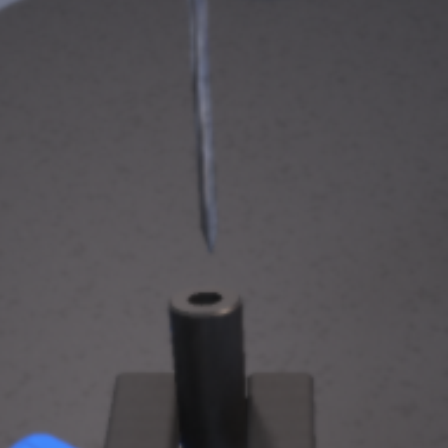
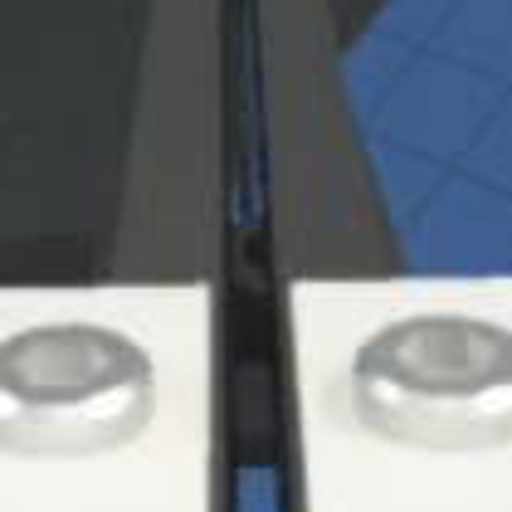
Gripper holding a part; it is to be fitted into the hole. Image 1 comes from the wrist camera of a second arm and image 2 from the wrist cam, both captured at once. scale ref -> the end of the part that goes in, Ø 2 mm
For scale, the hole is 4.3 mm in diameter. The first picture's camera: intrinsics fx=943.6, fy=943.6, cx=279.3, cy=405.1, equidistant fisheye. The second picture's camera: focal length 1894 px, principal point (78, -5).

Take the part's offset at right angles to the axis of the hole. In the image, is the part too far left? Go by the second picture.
Yes

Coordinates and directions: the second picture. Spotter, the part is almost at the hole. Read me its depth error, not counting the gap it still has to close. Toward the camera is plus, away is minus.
+1 mm
